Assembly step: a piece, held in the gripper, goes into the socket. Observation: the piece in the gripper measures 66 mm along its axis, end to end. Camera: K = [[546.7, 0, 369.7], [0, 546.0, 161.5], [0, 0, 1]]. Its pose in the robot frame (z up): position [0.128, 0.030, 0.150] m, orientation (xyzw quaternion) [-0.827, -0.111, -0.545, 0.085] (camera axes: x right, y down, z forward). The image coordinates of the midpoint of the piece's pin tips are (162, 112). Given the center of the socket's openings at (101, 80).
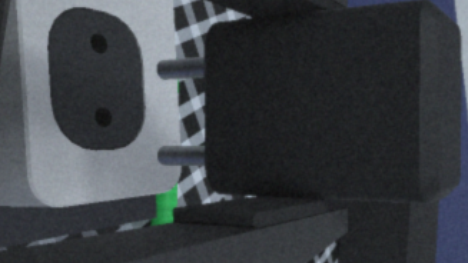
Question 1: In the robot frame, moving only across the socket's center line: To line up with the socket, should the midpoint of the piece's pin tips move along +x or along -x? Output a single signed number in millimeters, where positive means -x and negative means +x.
-5.8
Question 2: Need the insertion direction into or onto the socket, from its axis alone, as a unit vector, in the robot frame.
[0.00, 0.00, -1.00]
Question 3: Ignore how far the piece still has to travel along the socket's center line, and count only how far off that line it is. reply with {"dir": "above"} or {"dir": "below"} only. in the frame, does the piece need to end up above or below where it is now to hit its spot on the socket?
{"dir": "above"}
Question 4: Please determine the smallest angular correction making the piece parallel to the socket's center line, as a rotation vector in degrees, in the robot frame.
[-2, 0, 0]
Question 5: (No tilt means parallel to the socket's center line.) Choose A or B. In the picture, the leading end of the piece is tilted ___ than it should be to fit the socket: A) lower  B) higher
B
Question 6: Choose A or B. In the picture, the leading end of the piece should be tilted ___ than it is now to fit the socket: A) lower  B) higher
A
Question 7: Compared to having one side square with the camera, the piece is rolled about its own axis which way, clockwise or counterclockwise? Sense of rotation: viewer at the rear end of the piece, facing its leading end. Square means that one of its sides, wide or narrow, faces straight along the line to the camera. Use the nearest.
clockwise
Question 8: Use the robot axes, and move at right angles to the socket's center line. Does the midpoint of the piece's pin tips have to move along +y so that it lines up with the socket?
yes
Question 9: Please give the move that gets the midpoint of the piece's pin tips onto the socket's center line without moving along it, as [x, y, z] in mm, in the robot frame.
[5.8, 12.9, 0.0]
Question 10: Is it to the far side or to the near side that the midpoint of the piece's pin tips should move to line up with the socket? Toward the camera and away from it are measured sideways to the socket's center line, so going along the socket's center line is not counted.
far side
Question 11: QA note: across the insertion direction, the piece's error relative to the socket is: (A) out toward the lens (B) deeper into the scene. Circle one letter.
A
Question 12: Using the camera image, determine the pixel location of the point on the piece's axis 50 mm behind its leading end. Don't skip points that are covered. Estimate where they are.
(369, 106)
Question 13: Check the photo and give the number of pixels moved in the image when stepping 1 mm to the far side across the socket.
3.2
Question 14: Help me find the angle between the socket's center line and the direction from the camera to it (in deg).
42°
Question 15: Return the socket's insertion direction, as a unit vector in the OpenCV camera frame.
[-0.92, 0.02, 0.39]
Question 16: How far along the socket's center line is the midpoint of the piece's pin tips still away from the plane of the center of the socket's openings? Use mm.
29.2 mm
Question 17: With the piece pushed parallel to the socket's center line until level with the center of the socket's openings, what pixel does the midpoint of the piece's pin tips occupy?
(70, 119)
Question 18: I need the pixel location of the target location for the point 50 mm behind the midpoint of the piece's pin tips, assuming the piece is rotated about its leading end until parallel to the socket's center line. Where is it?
(369, 98)
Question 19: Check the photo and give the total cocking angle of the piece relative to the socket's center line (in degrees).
2°
